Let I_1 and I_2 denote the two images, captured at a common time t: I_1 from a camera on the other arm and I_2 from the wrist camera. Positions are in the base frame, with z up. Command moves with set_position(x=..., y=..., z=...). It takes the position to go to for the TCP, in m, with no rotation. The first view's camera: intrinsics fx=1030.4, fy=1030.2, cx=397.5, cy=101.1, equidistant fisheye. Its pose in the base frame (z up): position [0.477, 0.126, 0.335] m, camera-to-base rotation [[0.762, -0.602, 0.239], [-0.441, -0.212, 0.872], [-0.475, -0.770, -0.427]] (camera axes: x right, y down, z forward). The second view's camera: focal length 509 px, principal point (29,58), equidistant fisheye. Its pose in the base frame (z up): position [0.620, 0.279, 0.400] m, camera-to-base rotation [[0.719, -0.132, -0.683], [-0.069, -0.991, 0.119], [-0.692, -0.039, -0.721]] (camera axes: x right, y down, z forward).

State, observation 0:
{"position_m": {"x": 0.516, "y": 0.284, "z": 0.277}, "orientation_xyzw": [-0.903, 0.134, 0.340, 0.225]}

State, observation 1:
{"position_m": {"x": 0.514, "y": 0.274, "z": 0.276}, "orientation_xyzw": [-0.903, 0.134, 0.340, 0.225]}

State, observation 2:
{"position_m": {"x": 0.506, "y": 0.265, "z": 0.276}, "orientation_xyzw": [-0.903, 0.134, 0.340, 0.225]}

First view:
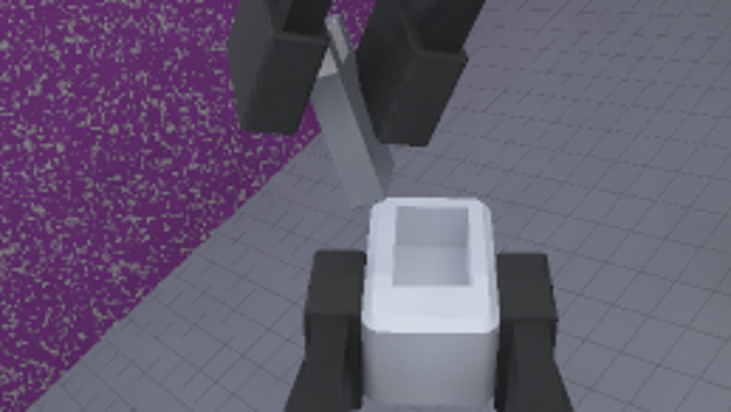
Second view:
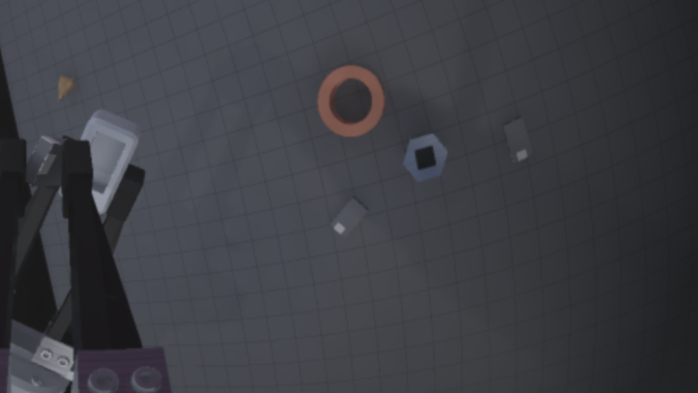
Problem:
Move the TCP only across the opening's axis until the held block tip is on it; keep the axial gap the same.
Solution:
set_position(x=0.513, y=0.261, z=0.272)
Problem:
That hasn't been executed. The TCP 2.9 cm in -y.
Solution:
set_position(x=0.506, y=0.236, z=0.276)
